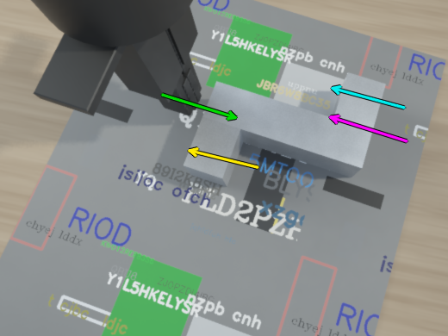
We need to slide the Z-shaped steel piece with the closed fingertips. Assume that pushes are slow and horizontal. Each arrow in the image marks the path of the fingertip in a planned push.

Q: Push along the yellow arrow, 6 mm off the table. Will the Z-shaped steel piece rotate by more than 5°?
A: Yes
